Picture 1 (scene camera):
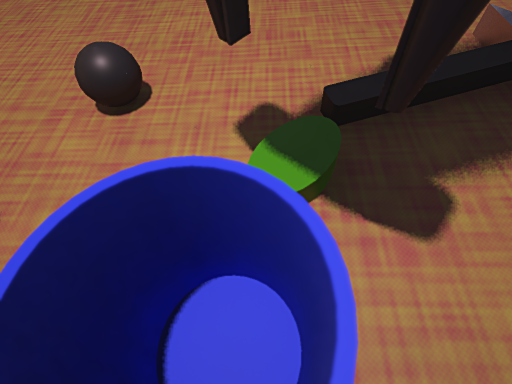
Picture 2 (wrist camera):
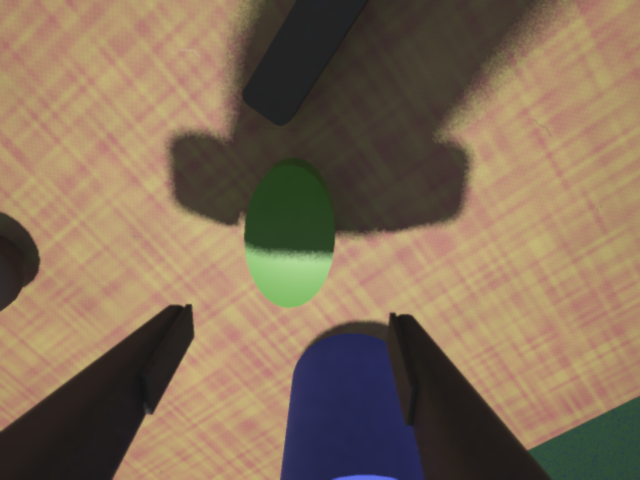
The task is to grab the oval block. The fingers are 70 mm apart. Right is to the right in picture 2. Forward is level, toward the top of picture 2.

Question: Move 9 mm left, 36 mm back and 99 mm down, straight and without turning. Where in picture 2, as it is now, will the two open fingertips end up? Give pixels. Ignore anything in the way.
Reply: (234, 285) and (347, 290)

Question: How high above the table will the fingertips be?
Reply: -13 mm

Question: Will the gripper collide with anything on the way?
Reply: Yes.
